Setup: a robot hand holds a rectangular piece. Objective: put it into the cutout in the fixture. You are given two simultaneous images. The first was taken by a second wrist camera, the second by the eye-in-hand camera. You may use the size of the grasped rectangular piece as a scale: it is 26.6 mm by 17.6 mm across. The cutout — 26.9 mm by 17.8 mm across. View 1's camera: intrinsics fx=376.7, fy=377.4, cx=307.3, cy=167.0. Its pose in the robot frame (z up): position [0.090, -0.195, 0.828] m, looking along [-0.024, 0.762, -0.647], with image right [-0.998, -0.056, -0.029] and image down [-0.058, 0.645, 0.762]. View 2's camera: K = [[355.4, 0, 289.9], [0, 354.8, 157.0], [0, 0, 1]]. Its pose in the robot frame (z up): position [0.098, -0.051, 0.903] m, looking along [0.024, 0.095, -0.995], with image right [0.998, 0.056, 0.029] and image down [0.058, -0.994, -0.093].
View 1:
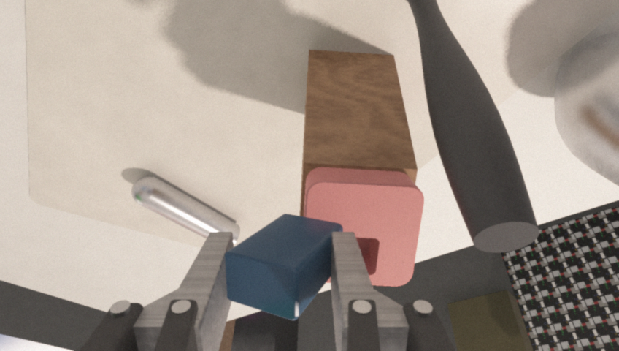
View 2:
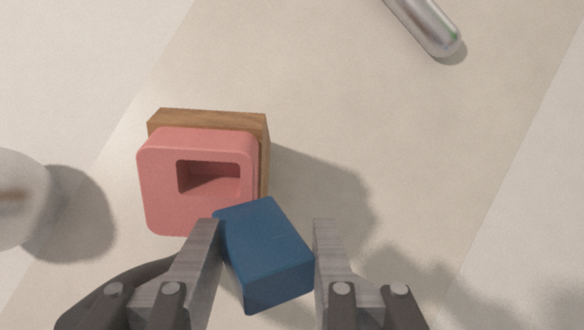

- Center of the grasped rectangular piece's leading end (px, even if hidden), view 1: (311, 238)
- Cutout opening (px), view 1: (346, 255)
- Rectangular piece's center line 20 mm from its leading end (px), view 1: (287, 259)
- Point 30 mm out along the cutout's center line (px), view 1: (355, 298)
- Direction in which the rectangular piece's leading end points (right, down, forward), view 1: [0.43, -0.21, 0.88]
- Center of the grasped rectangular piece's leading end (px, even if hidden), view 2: (244, 218)
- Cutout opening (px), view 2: (208, 179)
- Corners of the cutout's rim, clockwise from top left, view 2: (175, 159), (240, 162), (240, 198), (178, 194)
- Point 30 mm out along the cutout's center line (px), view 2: (190, 224)
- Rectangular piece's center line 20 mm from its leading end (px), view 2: (261, 250)
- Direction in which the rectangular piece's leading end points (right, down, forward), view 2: [-0.43, -0.46, 0.78]
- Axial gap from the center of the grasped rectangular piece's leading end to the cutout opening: 10 mm
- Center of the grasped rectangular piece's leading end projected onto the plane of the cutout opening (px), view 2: (246, 204)
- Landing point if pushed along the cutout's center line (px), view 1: (311, 227)

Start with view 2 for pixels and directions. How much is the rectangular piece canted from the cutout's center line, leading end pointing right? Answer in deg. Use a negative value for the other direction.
-25

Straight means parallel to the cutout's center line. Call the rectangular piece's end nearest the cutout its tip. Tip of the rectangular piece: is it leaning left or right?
Left.

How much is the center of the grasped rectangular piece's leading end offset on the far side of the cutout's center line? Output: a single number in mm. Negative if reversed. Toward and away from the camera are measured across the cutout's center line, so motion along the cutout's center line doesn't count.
8

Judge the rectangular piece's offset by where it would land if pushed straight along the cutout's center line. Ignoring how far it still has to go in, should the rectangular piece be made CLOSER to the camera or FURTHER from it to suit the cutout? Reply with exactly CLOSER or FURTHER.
CLOSER

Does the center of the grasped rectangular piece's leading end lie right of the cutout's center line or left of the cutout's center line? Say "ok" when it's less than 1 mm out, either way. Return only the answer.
Right

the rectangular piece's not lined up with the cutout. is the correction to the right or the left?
to the left

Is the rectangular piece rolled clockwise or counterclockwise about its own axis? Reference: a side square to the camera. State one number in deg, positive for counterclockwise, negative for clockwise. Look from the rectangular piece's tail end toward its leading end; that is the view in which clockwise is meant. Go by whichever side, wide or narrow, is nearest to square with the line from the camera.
-18

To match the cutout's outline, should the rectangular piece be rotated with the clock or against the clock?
with

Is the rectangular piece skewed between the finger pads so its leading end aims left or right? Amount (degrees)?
25° left

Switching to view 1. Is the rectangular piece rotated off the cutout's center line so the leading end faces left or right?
Right

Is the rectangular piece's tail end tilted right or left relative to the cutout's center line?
Left
